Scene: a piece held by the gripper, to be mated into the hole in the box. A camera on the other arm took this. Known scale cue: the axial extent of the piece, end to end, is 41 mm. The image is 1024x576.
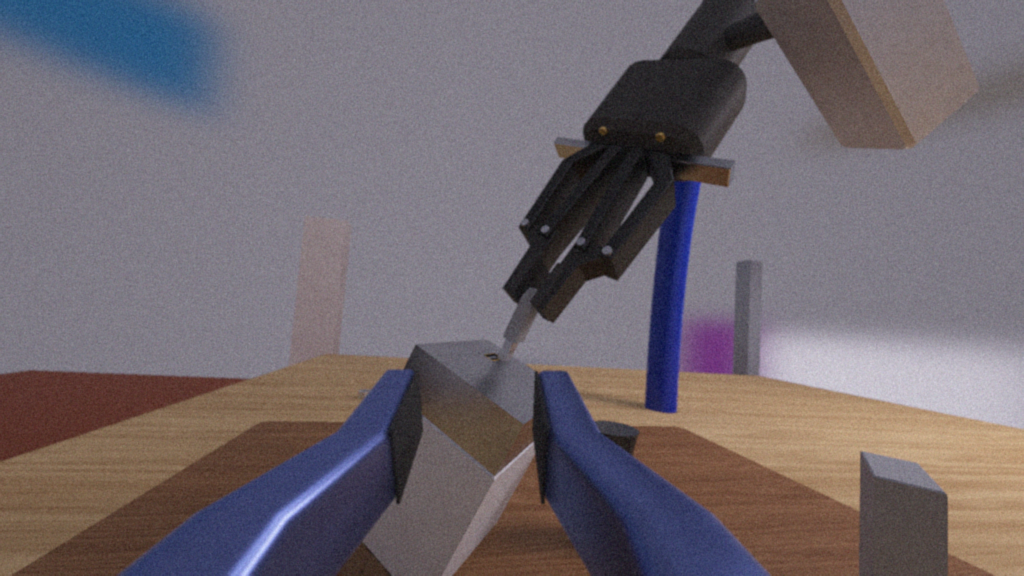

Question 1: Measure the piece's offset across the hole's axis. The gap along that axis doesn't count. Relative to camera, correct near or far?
Near

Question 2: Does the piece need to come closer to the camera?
Yes.

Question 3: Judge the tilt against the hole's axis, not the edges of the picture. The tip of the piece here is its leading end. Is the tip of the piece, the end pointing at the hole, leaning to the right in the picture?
Yes

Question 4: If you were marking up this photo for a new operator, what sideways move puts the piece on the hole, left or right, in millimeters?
Left, 5.2 mm

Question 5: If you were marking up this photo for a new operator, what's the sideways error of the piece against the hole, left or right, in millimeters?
Right, 5.2 mm

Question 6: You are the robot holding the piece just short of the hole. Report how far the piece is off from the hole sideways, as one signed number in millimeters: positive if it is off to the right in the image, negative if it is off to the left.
+5.2 mm
